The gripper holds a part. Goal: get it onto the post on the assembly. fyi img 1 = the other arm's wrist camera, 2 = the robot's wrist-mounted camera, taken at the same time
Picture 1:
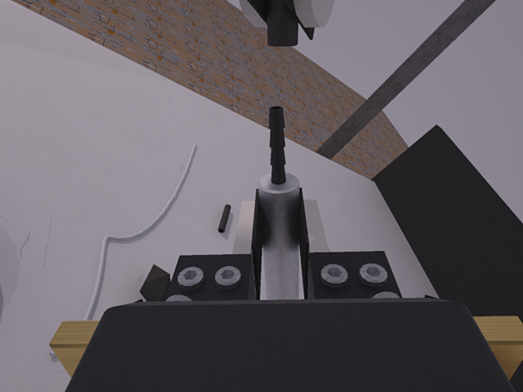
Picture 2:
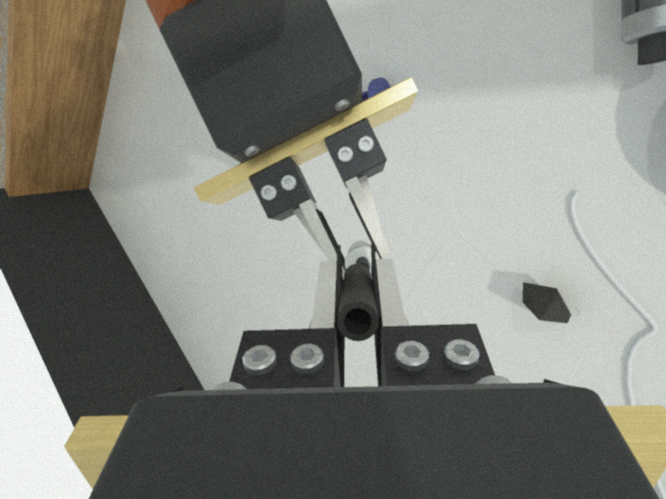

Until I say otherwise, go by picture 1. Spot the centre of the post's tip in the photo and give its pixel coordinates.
[276, 108]
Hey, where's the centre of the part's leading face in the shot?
[282, 45]
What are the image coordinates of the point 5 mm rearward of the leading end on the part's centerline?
[282, 22]
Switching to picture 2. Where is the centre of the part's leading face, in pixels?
[357, 276]
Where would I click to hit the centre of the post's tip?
[363, 268]
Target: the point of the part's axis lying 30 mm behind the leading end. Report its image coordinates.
[357, 306]
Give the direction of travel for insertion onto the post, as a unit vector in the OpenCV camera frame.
[0.05, -0.05, 1.00]
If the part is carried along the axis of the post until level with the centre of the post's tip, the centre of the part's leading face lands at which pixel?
[357, 271]
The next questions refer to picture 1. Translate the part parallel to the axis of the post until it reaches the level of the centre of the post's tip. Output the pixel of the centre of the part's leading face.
[283, 107]
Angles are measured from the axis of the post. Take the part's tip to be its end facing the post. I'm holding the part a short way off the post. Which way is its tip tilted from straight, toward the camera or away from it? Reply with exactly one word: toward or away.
toward
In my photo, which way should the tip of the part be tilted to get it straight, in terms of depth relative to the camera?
Away from the camera
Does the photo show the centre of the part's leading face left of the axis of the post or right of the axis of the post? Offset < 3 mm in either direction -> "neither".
neither
